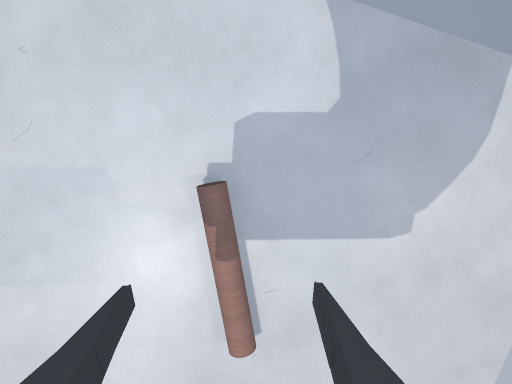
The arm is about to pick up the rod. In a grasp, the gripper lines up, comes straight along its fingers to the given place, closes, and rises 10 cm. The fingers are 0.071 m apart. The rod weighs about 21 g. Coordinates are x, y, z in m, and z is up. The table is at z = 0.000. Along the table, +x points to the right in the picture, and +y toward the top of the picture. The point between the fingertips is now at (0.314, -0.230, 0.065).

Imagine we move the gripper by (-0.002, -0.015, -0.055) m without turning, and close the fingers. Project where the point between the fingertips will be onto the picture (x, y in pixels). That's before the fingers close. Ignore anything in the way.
(227, 271)

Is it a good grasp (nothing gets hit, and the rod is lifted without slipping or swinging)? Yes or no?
Yes
